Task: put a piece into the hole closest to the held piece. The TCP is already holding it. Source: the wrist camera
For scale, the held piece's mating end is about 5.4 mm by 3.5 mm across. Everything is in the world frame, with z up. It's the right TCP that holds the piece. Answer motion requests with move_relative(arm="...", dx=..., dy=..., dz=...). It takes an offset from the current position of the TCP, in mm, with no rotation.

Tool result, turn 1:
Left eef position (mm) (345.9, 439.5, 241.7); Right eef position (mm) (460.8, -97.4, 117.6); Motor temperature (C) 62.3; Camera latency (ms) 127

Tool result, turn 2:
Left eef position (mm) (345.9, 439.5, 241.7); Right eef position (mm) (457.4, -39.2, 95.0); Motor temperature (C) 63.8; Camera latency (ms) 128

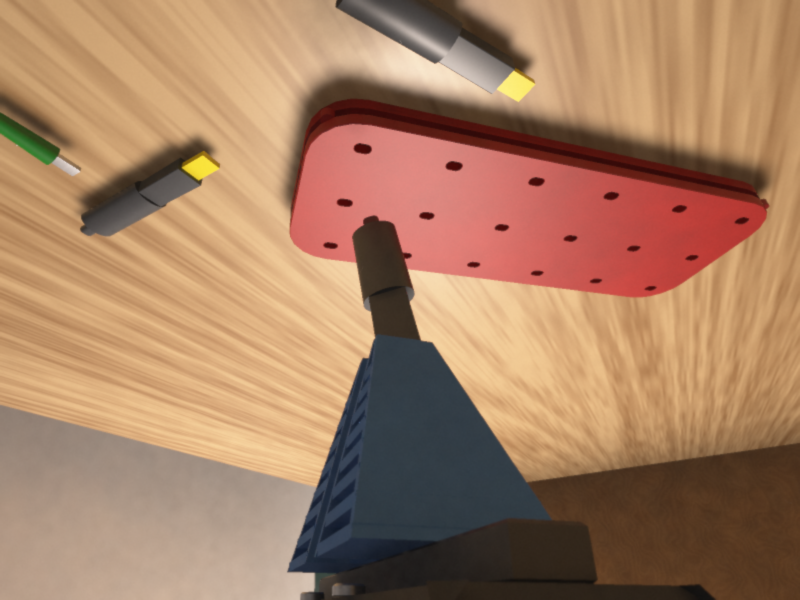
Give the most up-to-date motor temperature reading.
63.8 C

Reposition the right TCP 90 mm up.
move_relative(arm="right", dx=0.0, dy=0.0, dz=90.0)

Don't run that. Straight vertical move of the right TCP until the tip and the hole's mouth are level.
move_relative(arm="right", dx=0.0, dy=0.0, dz=-24.9)
